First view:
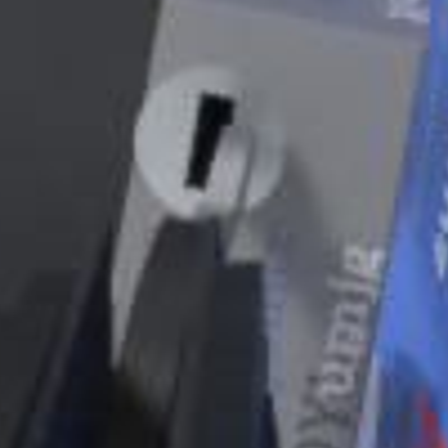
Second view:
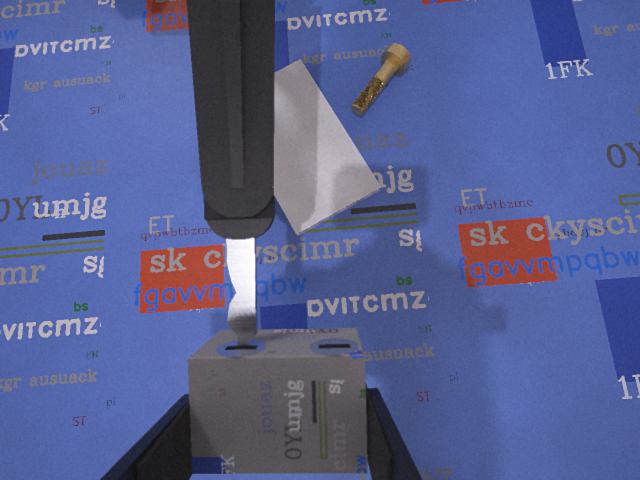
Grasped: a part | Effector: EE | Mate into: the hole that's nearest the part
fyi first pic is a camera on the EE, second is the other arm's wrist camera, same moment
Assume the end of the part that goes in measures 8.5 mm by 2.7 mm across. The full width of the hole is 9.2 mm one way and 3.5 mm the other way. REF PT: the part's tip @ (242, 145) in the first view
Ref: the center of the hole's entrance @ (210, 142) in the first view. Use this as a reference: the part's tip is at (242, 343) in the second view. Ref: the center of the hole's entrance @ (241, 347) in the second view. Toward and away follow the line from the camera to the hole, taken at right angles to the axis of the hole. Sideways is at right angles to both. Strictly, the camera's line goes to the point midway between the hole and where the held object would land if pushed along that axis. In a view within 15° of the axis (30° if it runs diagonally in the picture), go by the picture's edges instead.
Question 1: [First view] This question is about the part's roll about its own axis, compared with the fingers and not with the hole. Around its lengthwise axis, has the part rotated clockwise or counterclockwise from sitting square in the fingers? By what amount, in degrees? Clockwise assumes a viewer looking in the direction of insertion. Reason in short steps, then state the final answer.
Across its leading end, its midline runs from (228, 143) to (256, 148)
Square in the fingers, that would run from (228, 145) to (256, 145)
So it's rolled about 11° clockwise
Answer: 11° clockwise
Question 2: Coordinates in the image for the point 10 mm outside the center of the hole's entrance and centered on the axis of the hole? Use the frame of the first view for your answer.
(192, 185)
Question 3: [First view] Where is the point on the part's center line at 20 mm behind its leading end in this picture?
(208, 242)
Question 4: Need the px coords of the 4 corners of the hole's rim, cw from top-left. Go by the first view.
(201, 91), (236, 98), (219, 194), (183, 186)
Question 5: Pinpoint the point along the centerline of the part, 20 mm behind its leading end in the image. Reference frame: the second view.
(241, 278)
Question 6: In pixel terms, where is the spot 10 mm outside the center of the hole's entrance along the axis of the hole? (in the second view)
(240, 314)
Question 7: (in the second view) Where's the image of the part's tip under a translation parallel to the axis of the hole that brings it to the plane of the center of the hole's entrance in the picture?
(242, 344)
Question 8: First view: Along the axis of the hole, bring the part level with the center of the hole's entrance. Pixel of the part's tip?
(242, 145)
